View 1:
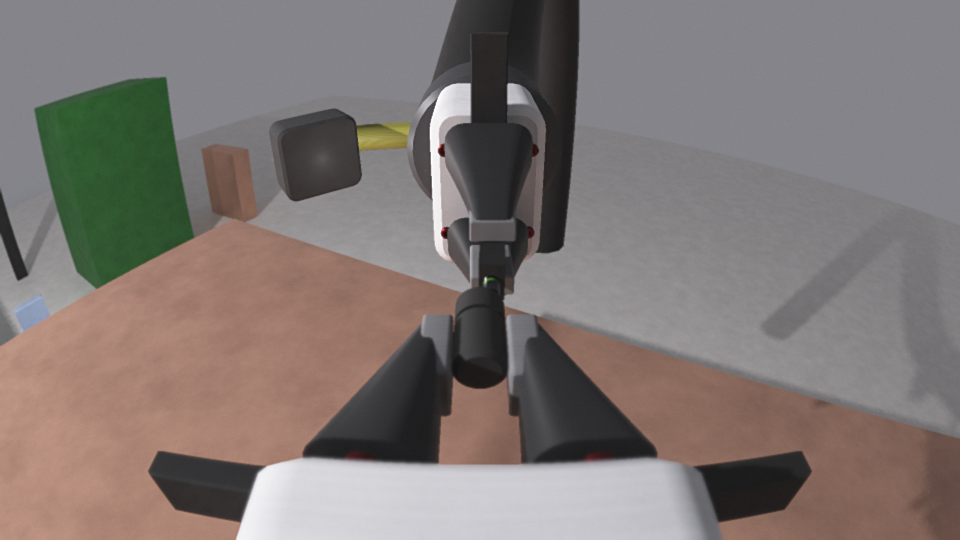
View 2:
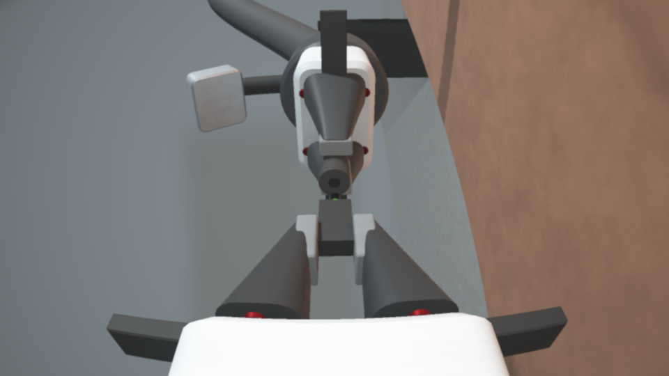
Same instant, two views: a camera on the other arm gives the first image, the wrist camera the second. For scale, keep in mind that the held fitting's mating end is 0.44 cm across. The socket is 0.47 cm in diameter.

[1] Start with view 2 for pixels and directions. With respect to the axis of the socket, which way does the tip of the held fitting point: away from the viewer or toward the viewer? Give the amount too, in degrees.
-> toward, 2°

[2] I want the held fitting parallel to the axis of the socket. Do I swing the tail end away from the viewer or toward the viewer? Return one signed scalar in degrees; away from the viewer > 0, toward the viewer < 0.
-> -2

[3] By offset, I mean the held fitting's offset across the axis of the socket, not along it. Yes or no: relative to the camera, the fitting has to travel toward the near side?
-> Yes

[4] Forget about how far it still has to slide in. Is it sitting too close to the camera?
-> No

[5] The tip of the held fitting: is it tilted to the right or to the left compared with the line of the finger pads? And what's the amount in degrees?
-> 0°
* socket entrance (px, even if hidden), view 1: [480, 307]
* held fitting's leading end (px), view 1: [491, 295]
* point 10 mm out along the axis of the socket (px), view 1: [480, 285]
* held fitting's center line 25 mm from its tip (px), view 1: [492, 248]
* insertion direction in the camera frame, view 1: [0.00, 0.53, -0.85]
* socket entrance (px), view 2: [334, 182]
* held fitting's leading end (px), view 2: [335, 197]
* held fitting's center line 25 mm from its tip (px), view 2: [335, 243]
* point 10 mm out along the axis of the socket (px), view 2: [334, 197]
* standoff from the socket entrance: 5.5 mm
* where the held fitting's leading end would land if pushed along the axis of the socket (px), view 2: [334, 189]
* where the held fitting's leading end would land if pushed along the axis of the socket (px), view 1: [491, 307]
